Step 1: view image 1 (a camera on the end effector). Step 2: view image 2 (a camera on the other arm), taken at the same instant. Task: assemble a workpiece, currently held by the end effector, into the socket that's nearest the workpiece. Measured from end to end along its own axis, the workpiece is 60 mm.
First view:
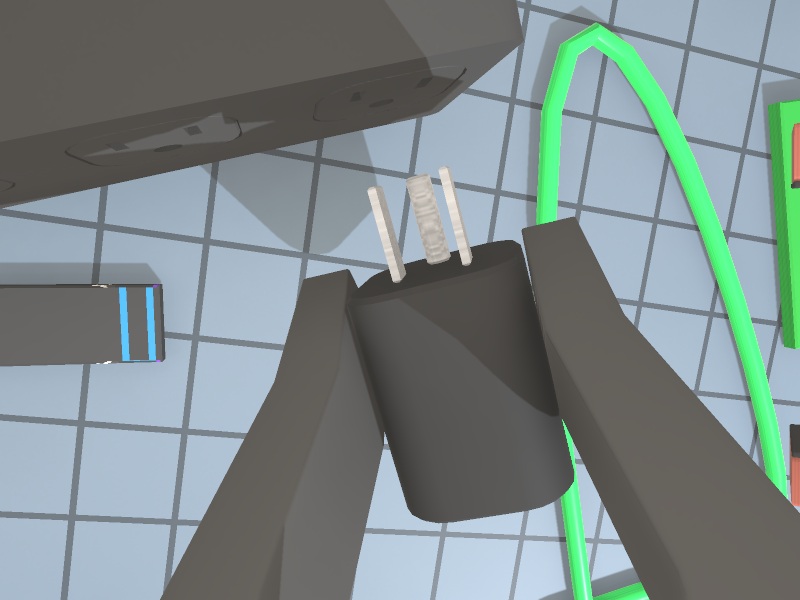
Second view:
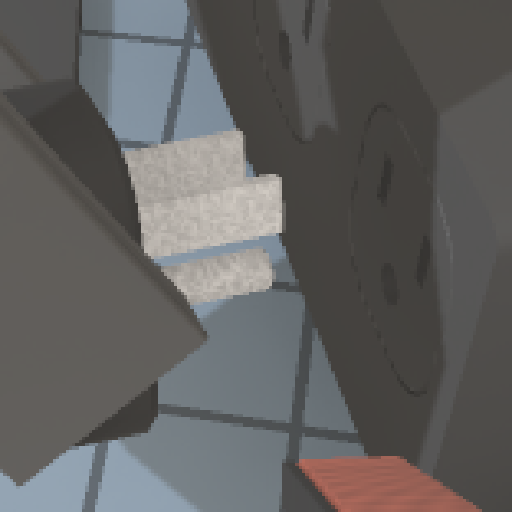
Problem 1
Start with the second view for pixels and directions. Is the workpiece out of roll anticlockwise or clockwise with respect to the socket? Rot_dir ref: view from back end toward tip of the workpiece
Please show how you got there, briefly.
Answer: Across its tip, its midline runs from (261, 153) to (269, 285)
Matched to the socket, that would run from (270, 168) to (260, 269)
So it's rolled about 21° anticlockwise
Final answer: anticlockwise

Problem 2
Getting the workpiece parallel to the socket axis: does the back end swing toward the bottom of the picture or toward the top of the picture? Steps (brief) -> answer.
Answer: Tip at (265, 220)
10 mm back along its center line: (177, 238)
If it were straight, that would be at (176, 234)
The difference has a component of 4.3 px toward the bottom of the picture
At about 9.08 px/mm, that's 4.3 / 9.08 = 0.5 mm
Its back end leans asin(0.5 / 10) = 3° that way, so its tip points toward the top of the picture
Final answer: up

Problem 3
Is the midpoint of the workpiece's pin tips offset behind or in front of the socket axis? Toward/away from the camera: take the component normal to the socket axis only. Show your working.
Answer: The second view: tip at (265, 220), socket at (397, 251)
The first view: tip at (412, 176), socket at (386, 96)
Let g be the gap along the axis, d the offset away from the second view's camera, and s the offset downward in the second view
s ≈ -5.7 mm
In the second view it looks 13.4 mm out along the axis: 0.95 g + 0.32 d = 13.4
In the first view it looks 1.4 mm across the axis (right is positive): -0.8 d + 0.6 s = 1.4
Solving: g = 16.1 mm, d = -6.0 mm
Final answer: in front

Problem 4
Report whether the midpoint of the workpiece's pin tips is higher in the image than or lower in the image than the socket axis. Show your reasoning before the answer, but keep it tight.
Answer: Tip at (265, 220), socket at (397, 251)
Gap along the axis ≈ 16.2 mm
Pushed straight in, it lands at (407, 198)
Its miss has a component of 50.2 px toward the top of the picture
Scale that way ≈ 8.86 px/mm
Offset = 50.2 / 8.86 = 5.7 mm
Final answer: higher
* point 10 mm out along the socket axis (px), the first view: (398, 148)
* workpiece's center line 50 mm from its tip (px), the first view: (478, 424)
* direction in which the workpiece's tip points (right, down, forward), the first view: [-0.27, -0.94, -0.20]
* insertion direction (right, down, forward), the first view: [-0.23, -0.96, -0.17]
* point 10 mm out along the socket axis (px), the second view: (312, 264)
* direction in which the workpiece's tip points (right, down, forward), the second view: [0.98, -0.20, 0.07]
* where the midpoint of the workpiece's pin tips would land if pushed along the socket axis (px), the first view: (391, 85)

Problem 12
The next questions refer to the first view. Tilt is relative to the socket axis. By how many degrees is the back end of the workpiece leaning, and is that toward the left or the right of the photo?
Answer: 2°, toward the right.

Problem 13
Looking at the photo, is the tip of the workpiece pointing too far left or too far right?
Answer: It's pointing too far left.

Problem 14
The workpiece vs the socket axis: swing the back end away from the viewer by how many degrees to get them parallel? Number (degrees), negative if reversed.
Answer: -2

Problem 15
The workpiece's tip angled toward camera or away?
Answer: toward
